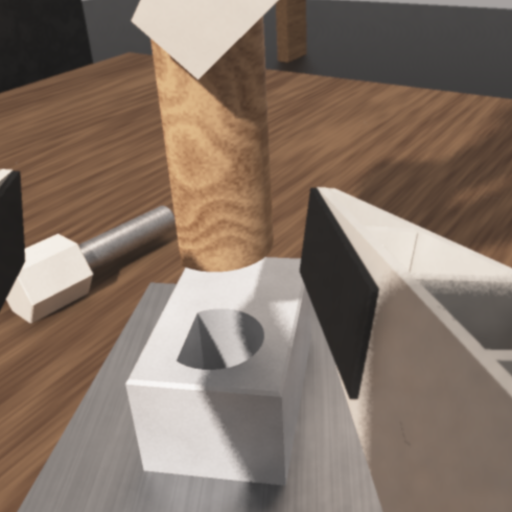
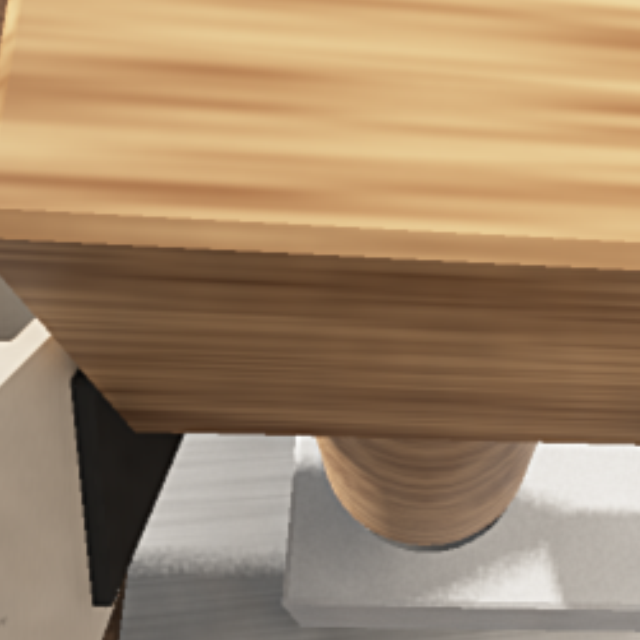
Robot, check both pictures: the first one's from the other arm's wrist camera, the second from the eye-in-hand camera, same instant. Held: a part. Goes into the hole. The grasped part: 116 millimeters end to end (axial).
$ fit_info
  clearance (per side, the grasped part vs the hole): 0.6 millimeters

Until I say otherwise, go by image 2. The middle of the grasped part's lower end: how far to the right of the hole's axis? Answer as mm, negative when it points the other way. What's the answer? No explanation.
-0.4
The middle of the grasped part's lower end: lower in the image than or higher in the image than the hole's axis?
Lower
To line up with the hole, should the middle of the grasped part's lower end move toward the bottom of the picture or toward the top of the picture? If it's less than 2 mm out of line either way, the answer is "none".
Up
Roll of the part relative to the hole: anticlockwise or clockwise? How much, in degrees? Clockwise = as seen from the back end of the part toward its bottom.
Anticlockwise, 1 degree
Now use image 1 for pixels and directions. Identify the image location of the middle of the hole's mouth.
(215, 337)
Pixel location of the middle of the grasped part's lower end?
(221, 244)
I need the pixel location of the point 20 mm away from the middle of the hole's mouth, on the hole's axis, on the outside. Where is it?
(209, 282)
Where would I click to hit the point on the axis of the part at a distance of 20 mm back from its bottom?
(215, 177)
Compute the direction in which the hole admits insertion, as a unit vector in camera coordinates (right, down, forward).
[0.05, 0.86, 0.52]
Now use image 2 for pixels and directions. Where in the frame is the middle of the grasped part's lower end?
(427, 443)
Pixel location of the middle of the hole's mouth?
(430, 463)
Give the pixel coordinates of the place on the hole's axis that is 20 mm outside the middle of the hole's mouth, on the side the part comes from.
(431, 432)
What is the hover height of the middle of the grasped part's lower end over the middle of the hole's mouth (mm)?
33.1 mm
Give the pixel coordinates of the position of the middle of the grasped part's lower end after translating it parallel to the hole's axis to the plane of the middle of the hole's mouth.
(426, 491)
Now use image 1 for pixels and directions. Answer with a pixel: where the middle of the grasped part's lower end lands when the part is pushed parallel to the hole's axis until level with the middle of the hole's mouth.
(230, 339)
